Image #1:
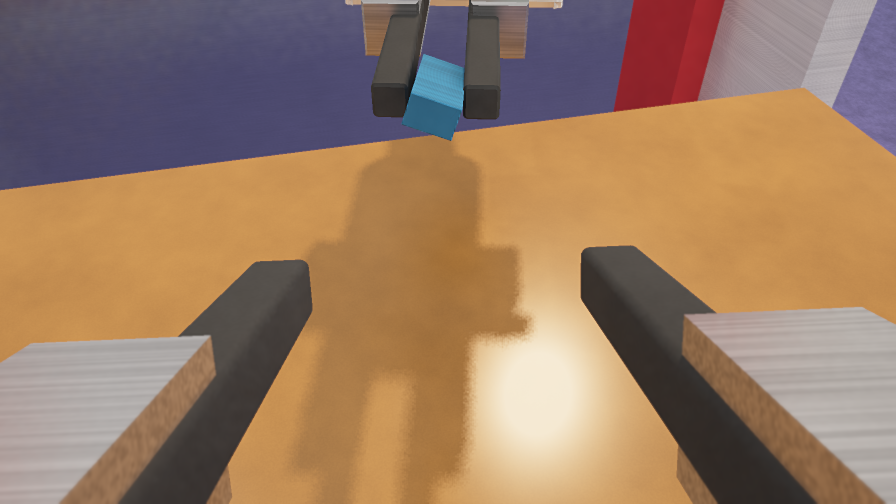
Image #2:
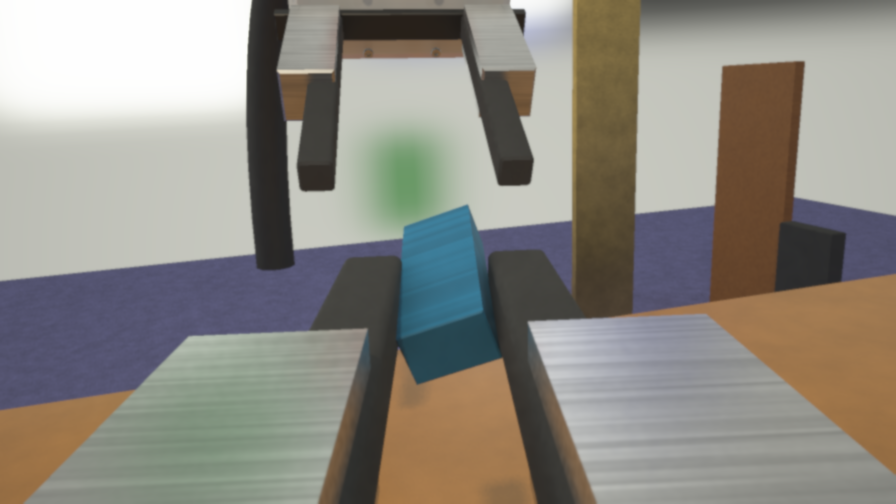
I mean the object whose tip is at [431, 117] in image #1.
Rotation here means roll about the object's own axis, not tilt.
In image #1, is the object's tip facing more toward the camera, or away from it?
toward
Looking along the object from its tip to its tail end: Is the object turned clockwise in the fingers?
yes
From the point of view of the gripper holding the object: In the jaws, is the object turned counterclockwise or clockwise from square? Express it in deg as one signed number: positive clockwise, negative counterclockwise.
-18.0
